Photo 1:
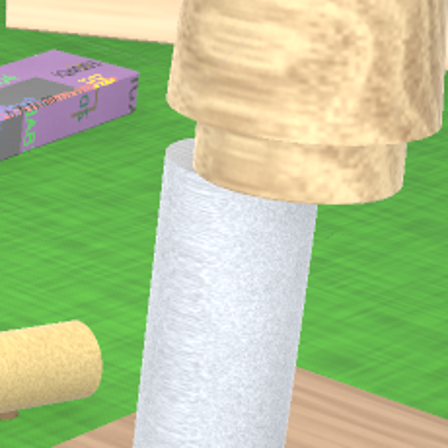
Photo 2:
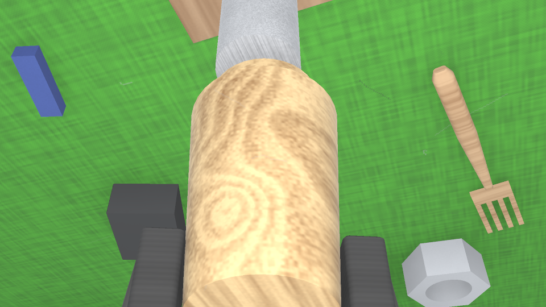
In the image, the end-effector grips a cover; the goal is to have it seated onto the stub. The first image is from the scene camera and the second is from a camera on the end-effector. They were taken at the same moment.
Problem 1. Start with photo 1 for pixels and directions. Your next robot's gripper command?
Tilt the cover's rear end 2.1° towards the camera, pivoting on its leading end. Shift the cover 7.4 mm left and 6.8 mm away from the camera. Then guide it straight on.
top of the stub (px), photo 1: (244, 160)
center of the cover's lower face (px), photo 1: (297, 176)
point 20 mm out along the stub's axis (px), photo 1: (262, 14)
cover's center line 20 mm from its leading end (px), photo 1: (312, 26)
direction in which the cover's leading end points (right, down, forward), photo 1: [-0.09, 0.91, 0.40]
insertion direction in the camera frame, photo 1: [-0.12, 0.90, 0.43]
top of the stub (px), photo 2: (258, 70)
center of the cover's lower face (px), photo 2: (264, 101)
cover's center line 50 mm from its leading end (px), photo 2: (262, 263)
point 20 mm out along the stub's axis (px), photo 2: (257, 127)
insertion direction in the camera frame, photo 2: [0.00, -0.74, 0.67]
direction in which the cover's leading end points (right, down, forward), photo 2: [0.00, -0.71, 0.70]
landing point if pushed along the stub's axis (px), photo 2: (264, 99)
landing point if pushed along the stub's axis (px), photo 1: (296, 181)

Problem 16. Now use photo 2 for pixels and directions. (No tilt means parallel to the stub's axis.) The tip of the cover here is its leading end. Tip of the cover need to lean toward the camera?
Yes
